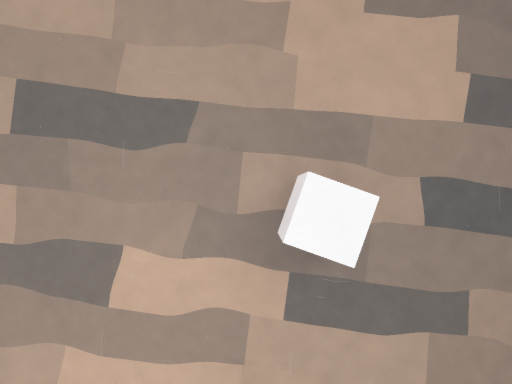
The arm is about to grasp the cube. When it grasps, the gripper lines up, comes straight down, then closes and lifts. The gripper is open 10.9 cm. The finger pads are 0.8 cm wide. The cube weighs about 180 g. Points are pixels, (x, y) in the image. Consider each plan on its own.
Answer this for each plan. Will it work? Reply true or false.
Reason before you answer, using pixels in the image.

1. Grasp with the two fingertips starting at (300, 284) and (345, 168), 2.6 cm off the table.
Way in: clear.
The fingers overlap it by 3.2 cm from their tips.
Width at the pads: 5.7 cm
Once gripped, the pads press on it head-on.
Weight: about 180 g
Center of mass: (322, 216), 0.4 cm horizontally from the middle of where it's gripped
The pads can hold that.
Answer: true

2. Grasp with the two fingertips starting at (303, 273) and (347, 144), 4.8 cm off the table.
Way in: clear.
The fingers overlap it by 1.0 cm from their tips.
Width at the pads: 5.7 cm
Once gripped, the pads press on it head-on.
Weight: about 180 g
Center of mass: (322, 216), 0.5 cm horizontally from the middle of where it's gripped
The pads can hold that.
Answer: true
